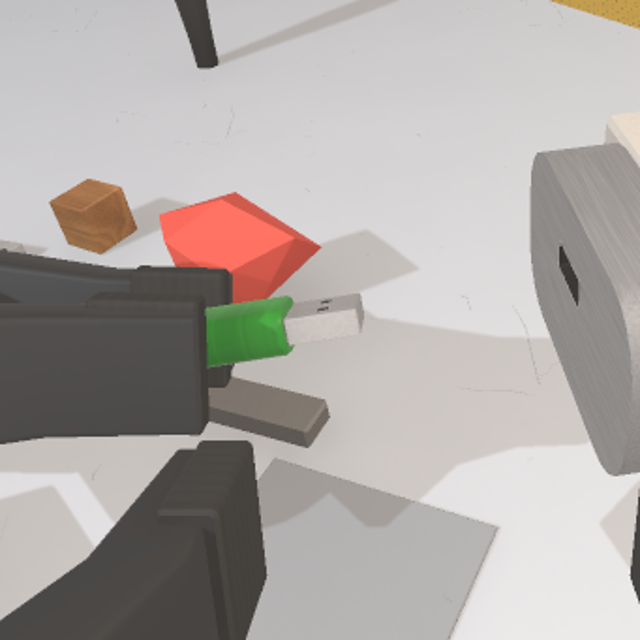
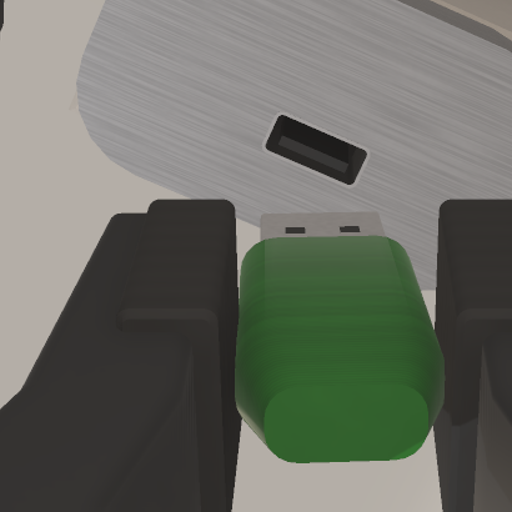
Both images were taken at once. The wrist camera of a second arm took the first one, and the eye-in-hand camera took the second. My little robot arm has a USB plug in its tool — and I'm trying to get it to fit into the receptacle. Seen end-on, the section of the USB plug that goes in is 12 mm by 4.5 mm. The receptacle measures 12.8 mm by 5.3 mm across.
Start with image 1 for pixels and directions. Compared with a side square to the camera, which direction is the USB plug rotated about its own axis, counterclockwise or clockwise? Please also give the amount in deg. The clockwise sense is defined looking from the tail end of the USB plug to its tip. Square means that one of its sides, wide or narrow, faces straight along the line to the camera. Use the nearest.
Clockwise, 13°
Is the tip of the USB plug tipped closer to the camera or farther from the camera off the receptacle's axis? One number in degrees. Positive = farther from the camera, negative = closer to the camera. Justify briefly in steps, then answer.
If it were straight, the USB plug would be seen about 92° from end-on
It's seen about 96° from end-on
Its tail end leans 96 - 92 = 4° farther from the camera, so its tip points closer to the camera
Answer: -4
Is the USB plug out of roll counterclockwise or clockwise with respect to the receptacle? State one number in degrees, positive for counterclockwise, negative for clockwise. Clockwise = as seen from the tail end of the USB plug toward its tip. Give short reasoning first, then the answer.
Across its tip, its midline runs from [358, 300] to [363, 325]
Matched to the receptacle, that would run from [358, 302] to [363, 323]
So it's rolled about 24° counterclockwise
Answer: 24
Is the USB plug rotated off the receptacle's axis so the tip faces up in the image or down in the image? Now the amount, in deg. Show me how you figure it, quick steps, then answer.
Tip at [360, 312]
20 mm back along its center line: [243, 331]
If it were straight, that would be at [241, 329]
The difference has a component of 2.3 px down in the image
At about 5.97 px/mm, that's 2.3 / 5.97 = 0.4 mm
Its tail end leans asin(0.4 / 20) = 1° that way, so its tip points up in the image
Answer: Up, 1°
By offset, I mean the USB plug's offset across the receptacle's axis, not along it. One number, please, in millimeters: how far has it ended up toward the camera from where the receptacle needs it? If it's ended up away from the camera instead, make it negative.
-1.4 mm
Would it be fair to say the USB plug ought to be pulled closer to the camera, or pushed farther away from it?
pulled
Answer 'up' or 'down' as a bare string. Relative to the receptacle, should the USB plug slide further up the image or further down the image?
up
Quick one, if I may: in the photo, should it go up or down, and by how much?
Up, 1.8 mm
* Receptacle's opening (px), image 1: [568, 274]
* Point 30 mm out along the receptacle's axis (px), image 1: [394, 297]
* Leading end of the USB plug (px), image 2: [319, 233]
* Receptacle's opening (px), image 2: [316, 150]
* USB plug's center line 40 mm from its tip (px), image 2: [345, 419]
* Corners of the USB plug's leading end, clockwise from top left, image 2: [260, 213], [378, 210], [378, 252], [261, 255]
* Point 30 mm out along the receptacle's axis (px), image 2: [312, 231]
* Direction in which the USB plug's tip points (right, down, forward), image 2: [-0.06, -0.19, 0.98]
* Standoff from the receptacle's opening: 36.0 mm
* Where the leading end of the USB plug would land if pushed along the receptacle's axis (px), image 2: [323, 135]
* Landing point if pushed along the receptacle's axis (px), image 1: [568, 284]
